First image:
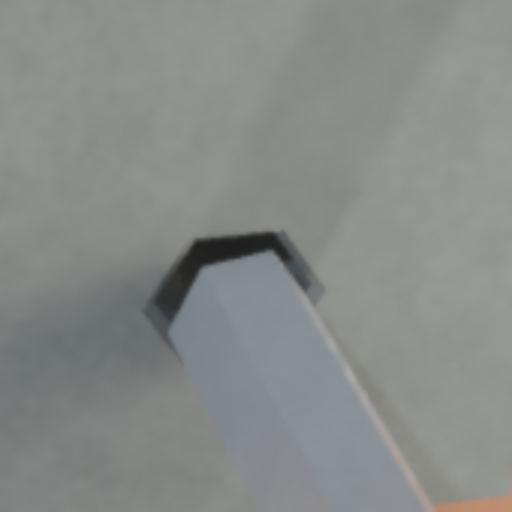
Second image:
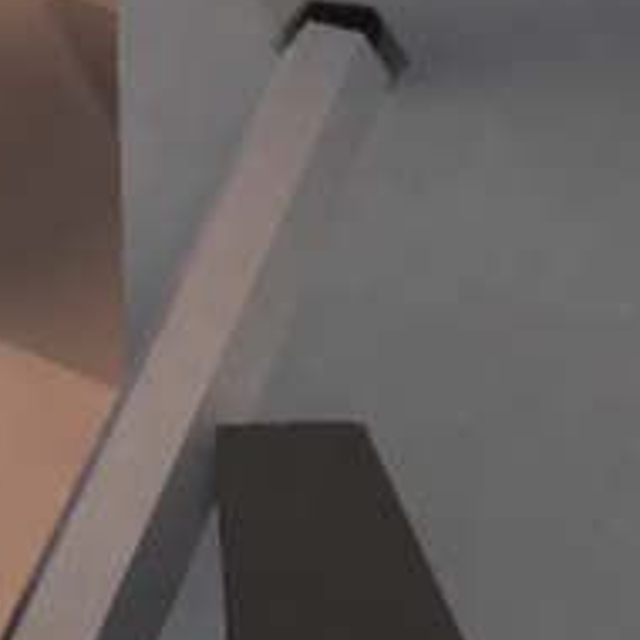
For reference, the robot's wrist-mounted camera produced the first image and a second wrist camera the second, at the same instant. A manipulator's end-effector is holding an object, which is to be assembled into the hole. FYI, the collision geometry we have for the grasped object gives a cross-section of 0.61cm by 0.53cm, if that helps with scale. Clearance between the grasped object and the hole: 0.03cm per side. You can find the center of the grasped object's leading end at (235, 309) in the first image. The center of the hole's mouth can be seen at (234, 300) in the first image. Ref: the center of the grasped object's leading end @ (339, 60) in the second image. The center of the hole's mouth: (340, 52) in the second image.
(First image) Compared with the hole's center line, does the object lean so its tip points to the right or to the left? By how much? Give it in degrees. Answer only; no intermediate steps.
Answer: Left, 11.1°
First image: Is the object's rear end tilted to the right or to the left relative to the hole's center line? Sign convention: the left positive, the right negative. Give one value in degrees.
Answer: -11.1
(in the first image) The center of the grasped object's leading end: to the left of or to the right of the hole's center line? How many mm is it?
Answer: 0.0 mm
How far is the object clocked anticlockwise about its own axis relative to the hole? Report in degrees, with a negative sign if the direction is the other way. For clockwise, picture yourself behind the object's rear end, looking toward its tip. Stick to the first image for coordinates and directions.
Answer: 1.3
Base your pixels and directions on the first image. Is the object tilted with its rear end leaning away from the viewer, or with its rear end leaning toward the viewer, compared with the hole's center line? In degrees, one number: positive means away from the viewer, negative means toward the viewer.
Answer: -3.8
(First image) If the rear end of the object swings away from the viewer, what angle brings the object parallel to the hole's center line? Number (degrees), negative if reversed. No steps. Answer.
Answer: 3.8
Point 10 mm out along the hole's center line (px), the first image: (266, 470)
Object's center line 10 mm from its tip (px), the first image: (313, 451)
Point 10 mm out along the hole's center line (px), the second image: (315, 175)
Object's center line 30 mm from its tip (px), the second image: (127, 531)
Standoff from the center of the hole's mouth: 0.6 mm
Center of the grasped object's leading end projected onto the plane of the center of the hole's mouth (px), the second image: (340, 53)
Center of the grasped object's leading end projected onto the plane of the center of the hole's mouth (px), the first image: (234, 299)
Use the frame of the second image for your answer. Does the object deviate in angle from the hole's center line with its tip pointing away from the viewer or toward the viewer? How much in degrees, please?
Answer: Toward, 7.0°
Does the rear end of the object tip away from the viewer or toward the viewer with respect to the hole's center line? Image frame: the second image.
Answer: Away
